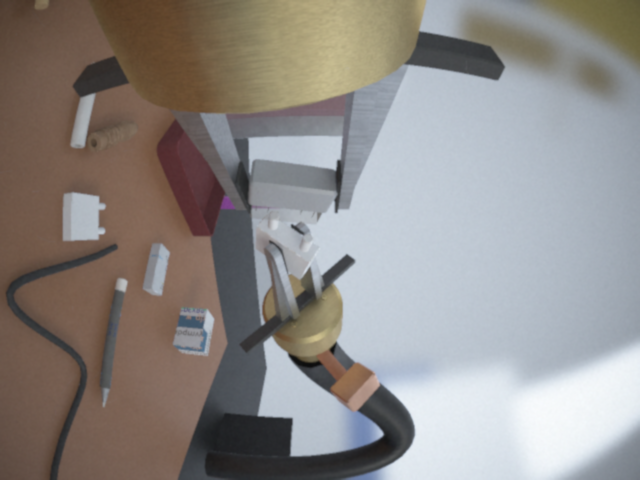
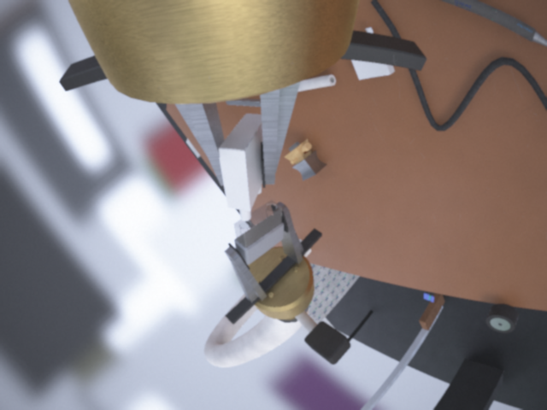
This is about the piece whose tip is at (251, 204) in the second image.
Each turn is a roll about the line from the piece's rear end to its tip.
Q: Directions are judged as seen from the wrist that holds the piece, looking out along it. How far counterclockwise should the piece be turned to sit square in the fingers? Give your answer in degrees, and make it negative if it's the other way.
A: 14
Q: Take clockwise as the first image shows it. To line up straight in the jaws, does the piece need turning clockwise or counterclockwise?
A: Clockwise
